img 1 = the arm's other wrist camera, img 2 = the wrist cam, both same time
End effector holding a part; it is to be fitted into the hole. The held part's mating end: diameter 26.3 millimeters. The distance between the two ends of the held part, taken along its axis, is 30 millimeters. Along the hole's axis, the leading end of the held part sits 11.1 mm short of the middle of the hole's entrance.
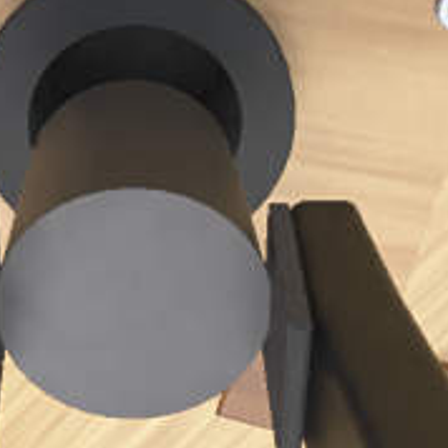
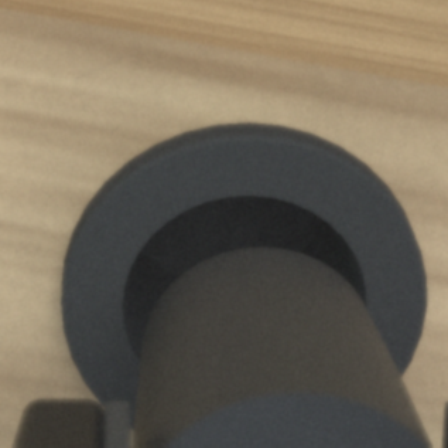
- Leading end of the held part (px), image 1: [132, 173]
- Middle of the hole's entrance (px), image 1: [135, 125]
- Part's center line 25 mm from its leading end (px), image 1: [133, 284]
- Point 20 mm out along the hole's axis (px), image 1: [136, 202]
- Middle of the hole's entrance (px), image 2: [244, 306]
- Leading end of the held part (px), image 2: [258, 352]
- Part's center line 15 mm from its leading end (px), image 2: [273, 435]
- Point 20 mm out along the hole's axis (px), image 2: [262, 407]
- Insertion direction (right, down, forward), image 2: [0.01, -0.33, 0.94]
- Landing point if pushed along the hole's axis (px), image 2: [248, 299]
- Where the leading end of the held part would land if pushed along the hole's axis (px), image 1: [131, 132]

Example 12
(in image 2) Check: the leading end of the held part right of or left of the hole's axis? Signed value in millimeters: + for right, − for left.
0.6

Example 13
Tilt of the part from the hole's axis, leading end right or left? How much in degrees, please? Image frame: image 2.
0°

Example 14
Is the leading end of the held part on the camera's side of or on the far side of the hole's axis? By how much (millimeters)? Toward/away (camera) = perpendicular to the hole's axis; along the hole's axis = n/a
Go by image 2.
Camera's side, 0.8 mm

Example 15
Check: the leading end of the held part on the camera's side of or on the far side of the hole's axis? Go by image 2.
Camera's side
